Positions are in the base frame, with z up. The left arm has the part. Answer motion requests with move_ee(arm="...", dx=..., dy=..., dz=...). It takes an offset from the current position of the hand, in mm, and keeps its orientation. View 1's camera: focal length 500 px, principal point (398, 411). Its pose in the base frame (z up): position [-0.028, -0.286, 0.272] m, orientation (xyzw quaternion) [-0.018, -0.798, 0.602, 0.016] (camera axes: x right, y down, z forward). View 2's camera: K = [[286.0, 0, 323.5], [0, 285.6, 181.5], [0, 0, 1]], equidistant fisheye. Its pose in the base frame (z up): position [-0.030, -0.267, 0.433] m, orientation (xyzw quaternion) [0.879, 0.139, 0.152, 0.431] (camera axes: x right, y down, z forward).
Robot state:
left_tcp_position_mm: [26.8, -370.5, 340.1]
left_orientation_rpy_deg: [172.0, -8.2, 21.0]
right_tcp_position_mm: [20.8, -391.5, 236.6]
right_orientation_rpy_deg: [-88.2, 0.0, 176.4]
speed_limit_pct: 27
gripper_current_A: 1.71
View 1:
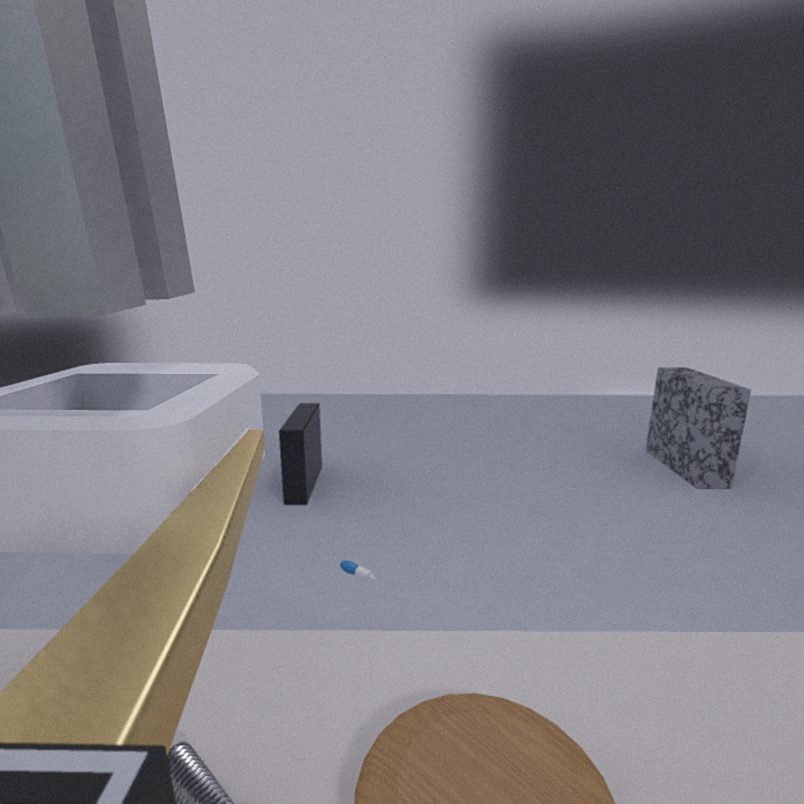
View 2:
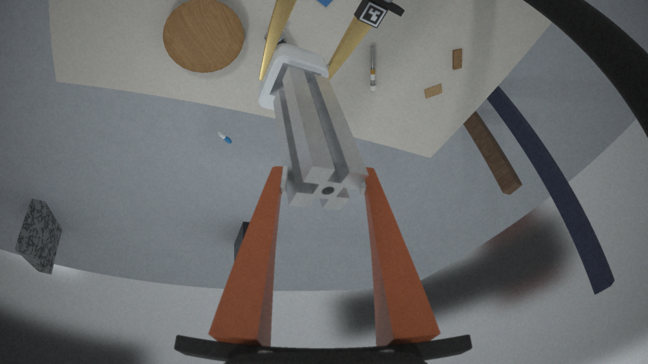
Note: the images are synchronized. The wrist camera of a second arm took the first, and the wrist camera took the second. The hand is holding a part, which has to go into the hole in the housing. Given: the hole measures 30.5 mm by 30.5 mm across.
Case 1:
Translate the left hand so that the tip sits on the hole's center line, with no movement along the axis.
move_ee(arm="left", dx=-0.8, dy=-6.4, dz=-0.1)
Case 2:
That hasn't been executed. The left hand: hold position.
move_ee(arm="left", dx=0.0, dy=0.0, dz=0.0)
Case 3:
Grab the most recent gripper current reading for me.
1.71 A
